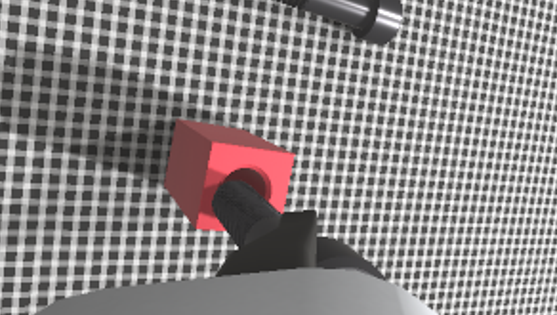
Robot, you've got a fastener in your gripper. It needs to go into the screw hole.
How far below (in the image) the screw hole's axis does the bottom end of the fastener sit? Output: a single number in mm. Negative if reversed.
3
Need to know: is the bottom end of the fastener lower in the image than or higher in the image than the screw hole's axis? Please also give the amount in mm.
lower, 3 mm
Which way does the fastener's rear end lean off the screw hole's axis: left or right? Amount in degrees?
left, 4 degrees
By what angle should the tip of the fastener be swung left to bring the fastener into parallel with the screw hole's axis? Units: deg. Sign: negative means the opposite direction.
4
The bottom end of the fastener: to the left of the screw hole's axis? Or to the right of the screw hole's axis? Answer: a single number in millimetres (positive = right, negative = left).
-5
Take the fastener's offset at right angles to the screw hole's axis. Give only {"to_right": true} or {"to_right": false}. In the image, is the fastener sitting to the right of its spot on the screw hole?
{"to_right": false}
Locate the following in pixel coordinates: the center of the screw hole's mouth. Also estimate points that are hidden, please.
(244, 192)
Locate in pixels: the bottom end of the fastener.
(234, 201)
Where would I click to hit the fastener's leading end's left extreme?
(213, 203)
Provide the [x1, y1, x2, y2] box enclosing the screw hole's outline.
[221, 168, 267, 215]
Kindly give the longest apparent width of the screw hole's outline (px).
49 px
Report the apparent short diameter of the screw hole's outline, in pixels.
44 px
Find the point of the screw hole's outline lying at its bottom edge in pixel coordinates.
(245, 215)
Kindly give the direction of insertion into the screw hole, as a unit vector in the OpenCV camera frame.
[-0.43, -0.14, 0.89]
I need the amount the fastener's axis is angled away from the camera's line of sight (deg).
19 degrees
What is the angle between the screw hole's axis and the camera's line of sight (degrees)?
22 degrees
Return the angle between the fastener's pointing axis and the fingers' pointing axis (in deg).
21 degrees
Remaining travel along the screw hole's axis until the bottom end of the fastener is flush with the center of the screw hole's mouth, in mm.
1 mm
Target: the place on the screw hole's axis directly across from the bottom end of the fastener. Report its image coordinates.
(245, 192)
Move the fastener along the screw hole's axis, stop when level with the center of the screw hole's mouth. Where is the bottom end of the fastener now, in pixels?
(233, 201)
